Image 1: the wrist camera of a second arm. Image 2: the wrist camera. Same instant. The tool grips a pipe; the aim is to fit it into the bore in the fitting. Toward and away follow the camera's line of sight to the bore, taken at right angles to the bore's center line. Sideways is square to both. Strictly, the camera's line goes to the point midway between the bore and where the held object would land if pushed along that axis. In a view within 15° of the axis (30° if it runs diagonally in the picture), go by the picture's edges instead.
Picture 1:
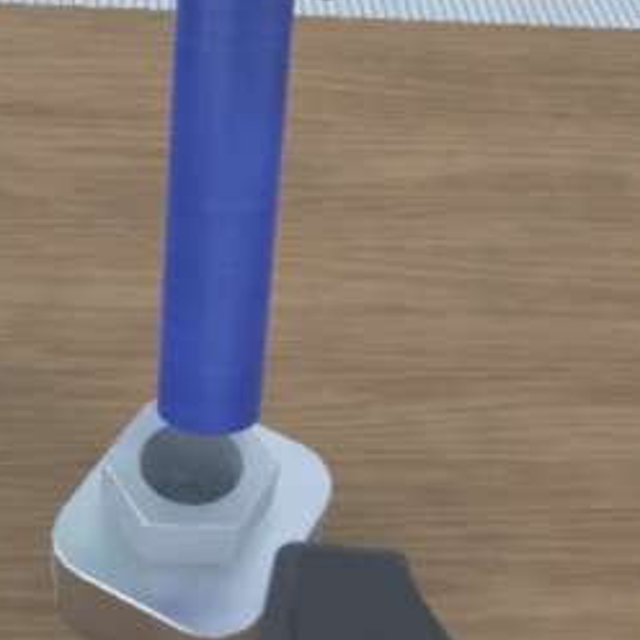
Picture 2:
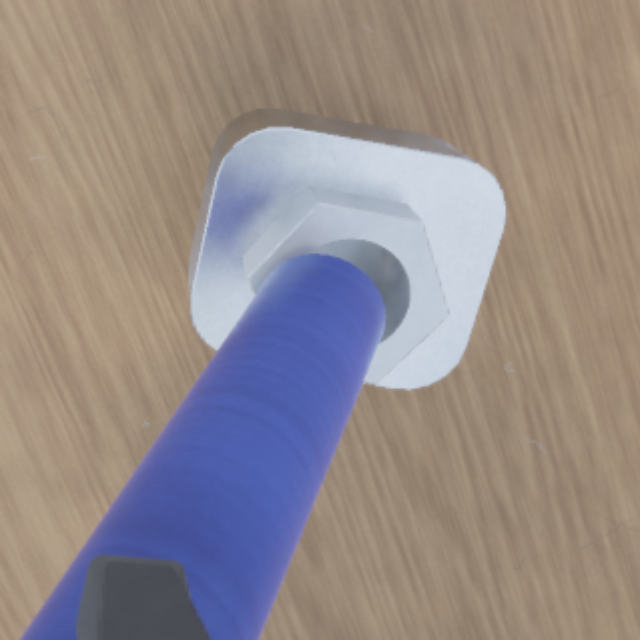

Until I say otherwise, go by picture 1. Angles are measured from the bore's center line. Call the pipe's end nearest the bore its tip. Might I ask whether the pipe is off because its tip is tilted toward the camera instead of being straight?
Yes

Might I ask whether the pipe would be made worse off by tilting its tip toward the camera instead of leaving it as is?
Yes

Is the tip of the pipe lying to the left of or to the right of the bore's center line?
right

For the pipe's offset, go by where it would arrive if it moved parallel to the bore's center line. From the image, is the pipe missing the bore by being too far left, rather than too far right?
No

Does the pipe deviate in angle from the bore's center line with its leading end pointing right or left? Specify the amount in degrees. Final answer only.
2 deg right

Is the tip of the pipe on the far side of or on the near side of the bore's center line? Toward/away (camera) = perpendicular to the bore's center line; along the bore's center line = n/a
far side

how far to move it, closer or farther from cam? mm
closer, 5.5 mm
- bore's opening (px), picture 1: (191, 462)
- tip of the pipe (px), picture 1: (208, 410)
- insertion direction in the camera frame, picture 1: [-0.07, 0.69, 0.72]
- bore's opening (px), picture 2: (348, 296)
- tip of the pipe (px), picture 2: (321, 311)
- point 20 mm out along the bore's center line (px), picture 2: (370, 341)
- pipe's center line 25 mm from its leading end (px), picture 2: (278, 389)
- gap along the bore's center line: 9.6 mm
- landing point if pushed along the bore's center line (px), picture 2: (313, 291)
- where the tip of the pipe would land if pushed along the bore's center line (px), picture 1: (205, 441)
